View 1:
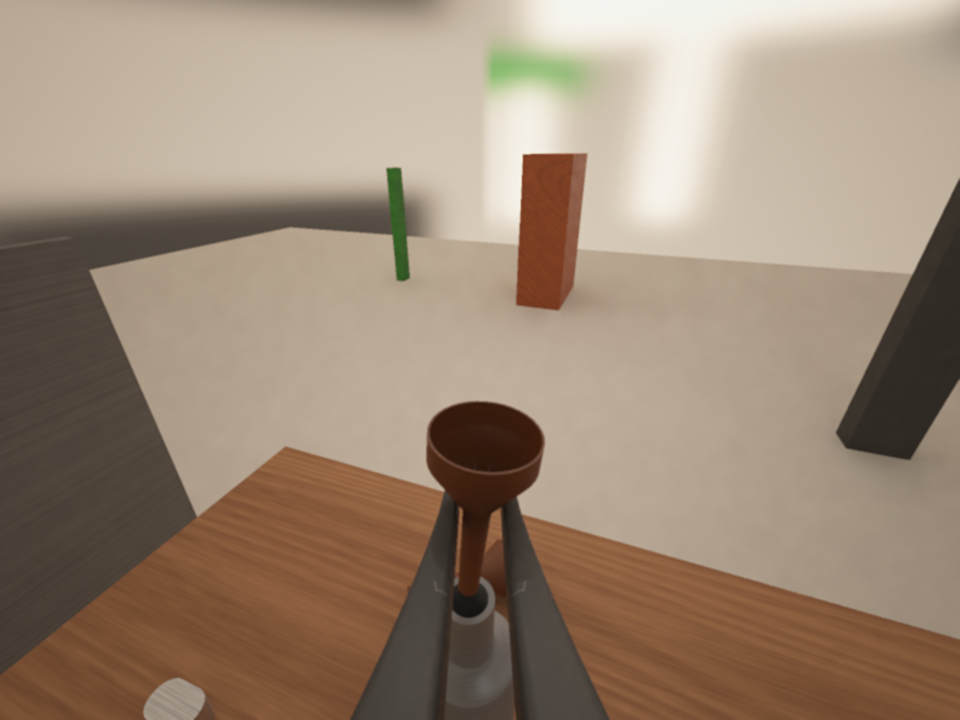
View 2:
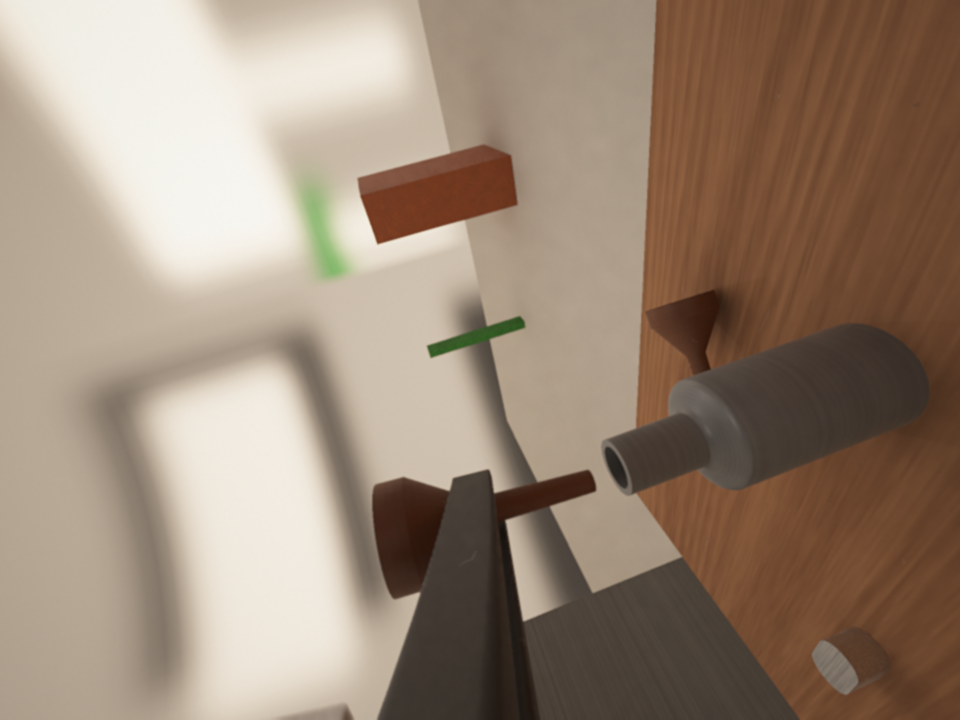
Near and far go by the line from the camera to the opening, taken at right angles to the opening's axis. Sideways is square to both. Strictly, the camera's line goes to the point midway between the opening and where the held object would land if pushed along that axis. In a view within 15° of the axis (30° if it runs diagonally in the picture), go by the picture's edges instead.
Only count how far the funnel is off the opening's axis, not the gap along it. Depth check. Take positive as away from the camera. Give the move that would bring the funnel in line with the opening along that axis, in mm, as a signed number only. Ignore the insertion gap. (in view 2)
+1.8

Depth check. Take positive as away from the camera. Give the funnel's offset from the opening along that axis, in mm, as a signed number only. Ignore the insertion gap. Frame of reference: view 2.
-1.8

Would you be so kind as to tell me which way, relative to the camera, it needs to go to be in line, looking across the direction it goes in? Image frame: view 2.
Away from the camera

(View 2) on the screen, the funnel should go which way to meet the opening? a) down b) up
b

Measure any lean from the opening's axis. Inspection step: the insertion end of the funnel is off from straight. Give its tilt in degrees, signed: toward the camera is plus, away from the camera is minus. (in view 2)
-2.8°

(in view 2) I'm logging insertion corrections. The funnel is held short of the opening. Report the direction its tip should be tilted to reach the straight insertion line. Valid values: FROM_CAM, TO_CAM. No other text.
TO_CAM

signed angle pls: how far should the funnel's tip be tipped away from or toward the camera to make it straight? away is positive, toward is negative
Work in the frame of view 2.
-2.8°

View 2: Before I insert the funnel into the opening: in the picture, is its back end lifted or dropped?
Lifted

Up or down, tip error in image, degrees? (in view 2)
Down 4.2°
